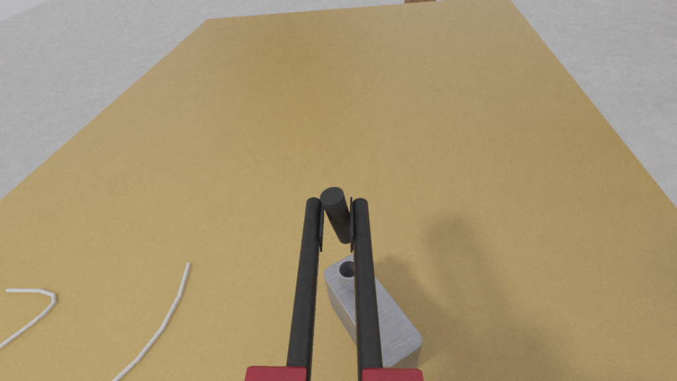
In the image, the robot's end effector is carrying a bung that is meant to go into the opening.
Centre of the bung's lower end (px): (346, 237)
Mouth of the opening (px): (348, 269)
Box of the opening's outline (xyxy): [339, 260, 358, 277]
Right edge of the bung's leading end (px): (354, 235)
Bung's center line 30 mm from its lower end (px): (334, 202)
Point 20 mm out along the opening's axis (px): (345, 250)
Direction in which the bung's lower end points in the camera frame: [0.23, 0.67, 0.71]
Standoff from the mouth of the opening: 30.4 mm
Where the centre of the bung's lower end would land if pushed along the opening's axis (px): (350, 266)
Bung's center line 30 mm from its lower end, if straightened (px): (341, 200)

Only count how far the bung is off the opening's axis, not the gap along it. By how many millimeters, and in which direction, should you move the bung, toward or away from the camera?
1.6 mm toward the camera

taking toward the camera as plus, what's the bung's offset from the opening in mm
-1.6 mm

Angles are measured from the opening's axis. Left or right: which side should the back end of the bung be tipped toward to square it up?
Right

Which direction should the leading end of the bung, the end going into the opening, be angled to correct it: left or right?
left
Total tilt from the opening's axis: 7 degrees
